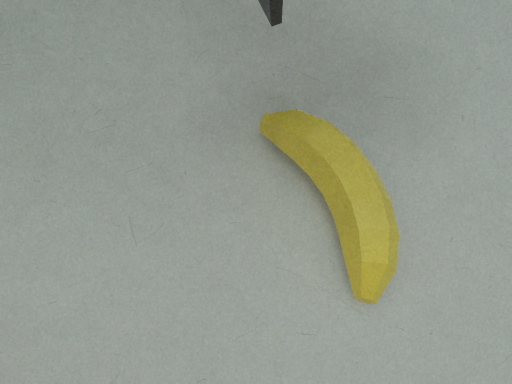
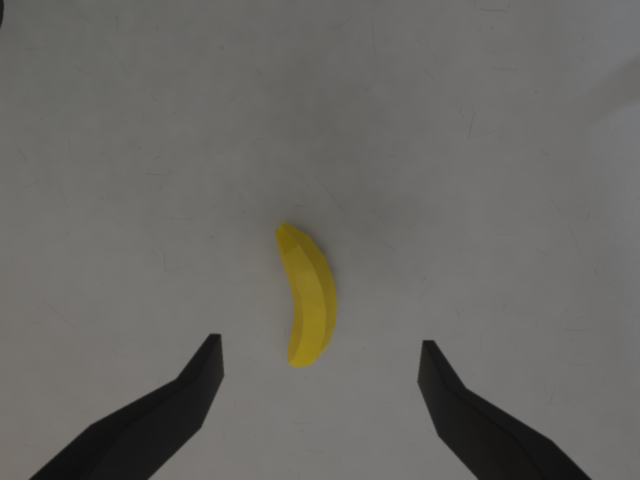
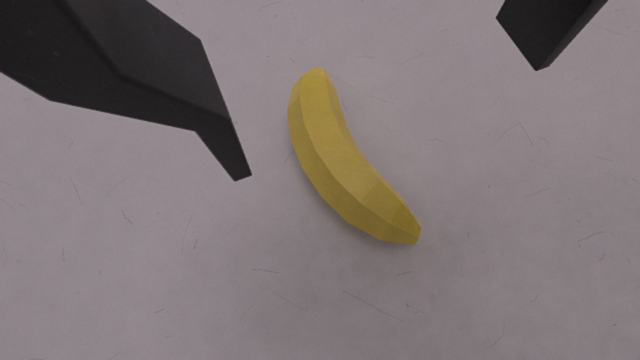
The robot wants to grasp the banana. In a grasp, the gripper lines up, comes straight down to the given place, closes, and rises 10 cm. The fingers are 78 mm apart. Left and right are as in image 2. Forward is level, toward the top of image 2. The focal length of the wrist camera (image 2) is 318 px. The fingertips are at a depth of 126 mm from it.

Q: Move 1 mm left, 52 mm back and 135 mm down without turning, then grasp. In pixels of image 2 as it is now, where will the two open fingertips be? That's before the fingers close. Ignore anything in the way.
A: (276, 306) and (368, 309)

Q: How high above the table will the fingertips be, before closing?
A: 6 mm

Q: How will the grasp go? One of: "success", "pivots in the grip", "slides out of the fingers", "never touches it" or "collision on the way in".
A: success

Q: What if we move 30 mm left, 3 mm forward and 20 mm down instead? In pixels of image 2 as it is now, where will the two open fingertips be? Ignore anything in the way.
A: (171, 322) and (342, 327)

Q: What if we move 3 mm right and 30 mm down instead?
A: (248, 316) and (409, 321)

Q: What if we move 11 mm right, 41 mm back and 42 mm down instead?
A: (272, 370) and (412, 374)

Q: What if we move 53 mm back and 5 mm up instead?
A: (229, 467) and (412, 474)
